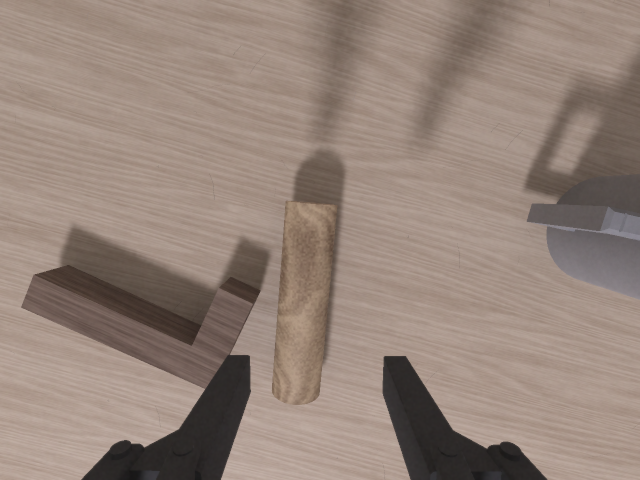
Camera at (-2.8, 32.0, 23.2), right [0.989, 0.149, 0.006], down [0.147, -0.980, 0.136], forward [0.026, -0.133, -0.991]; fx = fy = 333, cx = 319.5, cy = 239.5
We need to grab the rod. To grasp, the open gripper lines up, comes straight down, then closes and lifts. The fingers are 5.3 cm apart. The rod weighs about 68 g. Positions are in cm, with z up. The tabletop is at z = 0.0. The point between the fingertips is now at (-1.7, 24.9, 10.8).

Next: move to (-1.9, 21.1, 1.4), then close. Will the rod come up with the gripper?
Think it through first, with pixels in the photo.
Open fingertips: (268, 351) and (344, 352)
Their height above the table: 1.4 cm
Way in: clear.
The fingers overlap it by 1.9 cm from their tips.
Width at the pads: 3.3 cm
Once gripped, the pads press on it head-on.
Weight: about 68 g
Center of mass: (303, 300), 3.8 cm horizontally from the middle of where it's gripped
The pads can hold that.
Answer: Yes

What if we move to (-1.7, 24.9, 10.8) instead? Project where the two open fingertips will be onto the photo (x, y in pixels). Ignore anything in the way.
(251, 374) and (384, 375)

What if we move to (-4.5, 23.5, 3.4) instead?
(227, 325) and (312, 326)
